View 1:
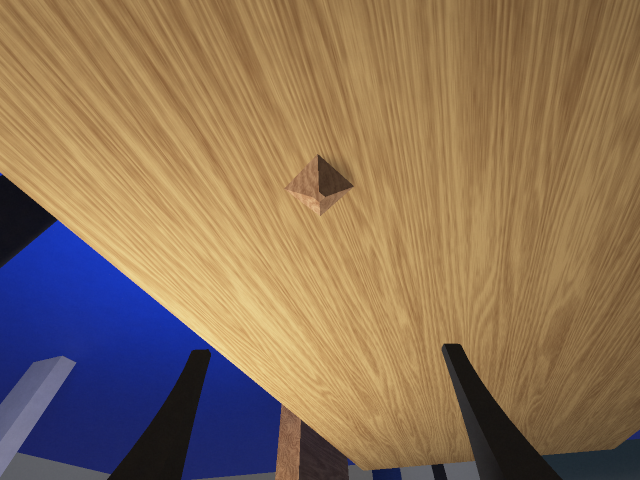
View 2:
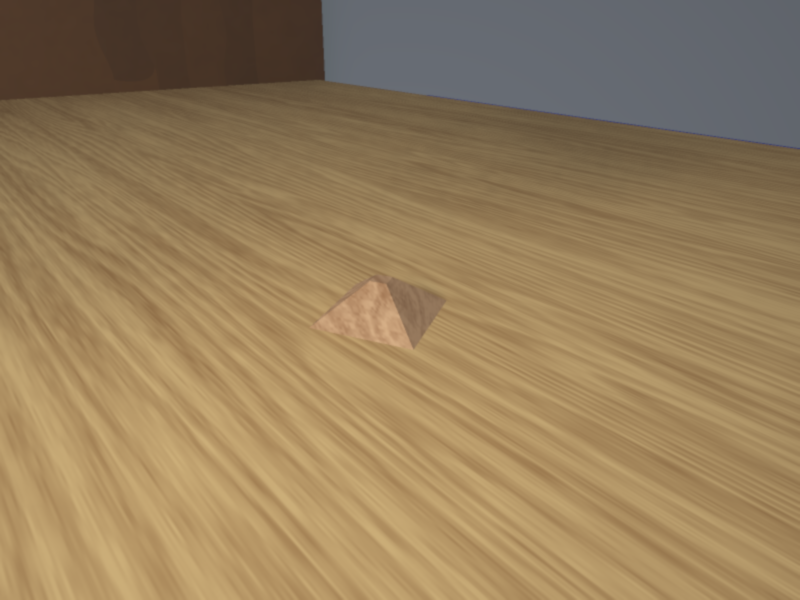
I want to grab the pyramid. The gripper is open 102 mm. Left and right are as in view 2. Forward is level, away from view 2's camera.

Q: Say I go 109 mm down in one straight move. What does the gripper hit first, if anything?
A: Nothing
